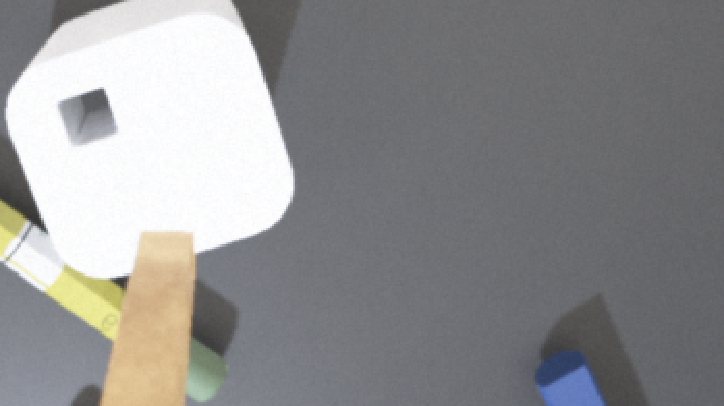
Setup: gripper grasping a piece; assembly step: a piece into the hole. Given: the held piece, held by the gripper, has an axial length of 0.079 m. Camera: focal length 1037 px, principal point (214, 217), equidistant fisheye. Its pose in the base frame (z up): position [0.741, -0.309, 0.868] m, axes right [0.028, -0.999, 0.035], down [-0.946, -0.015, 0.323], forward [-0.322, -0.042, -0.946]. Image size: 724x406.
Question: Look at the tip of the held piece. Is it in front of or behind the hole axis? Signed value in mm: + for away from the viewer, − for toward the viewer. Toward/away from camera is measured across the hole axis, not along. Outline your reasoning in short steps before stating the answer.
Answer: Leading end at (167, 255), hole at (88, 117)
Gap along the axis ≈ 20.8 mm
Pushed straight in, it lands at (168, 208)
Its miss has a component of 77.1 px away from the viewer
Scale that way ≈ 6.16 px/mm
Offset = 77.1 / 6.16 = 12.5 mm
Answer: +12.5

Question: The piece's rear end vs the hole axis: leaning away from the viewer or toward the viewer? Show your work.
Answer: If it were straight, the piece would be seen about 21° from end-on
It's seen about 23° from end-on
Its rear end leans 23 - 21 = 2° away from the viewer, so its leading end points toward the viewer
Answer: Away

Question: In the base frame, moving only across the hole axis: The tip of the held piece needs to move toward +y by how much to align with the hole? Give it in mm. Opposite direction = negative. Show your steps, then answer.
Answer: Move to the right ≈ -14.6 mm, along [-0.15, -0.99, 0.00]
Move away from the viewer ≈ -12.5 mm, along [-0.99, 0.15, 0.00]
y: -14.6 × -0.99 + -12.5 × 0.15 = 12.6 mm
Answer: +12.6

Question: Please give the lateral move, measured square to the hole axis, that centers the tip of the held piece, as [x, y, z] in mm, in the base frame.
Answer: [14.5, 12.5, 0.0]

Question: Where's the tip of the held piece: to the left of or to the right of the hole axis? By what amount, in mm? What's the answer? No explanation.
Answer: Right, 14.6 mm

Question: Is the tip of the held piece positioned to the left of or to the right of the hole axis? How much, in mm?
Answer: Right, 14.6 mm

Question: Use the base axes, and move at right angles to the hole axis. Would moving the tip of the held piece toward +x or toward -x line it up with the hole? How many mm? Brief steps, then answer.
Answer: Move to the right ≈ -14.6 mm, along [-0.15, -0.99, 0.00]
Move away from the viewer ≈ -12.5 mm, along [-0.99, 0.15, 0.00]
x: -14.6 × -0.15 + -12.5 × -0.99 = 14.6 mm
Answer: +x, 14.6 mm

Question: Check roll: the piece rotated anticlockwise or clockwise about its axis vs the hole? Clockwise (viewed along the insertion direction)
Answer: Clockwise

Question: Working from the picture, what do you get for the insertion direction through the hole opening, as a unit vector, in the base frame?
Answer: [0.00, 0.00, -1.00]

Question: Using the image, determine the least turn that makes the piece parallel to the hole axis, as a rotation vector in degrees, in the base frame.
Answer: [3, 2, 0]
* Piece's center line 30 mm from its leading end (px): (151, 359)
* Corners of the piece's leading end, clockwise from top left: (139, 229), (194, 230), (194, 281), (140, 280)
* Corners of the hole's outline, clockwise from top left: (55, 102), (103, 85), (120, 133), (72, 149)
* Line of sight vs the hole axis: 14 degrees
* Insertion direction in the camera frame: [-0.04, -0.32, 0.95]
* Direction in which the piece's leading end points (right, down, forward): [0.02, -0.36, 0.93]
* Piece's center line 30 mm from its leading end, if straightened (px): (165, 351)
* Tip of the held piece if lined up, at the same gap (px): (75, 153)
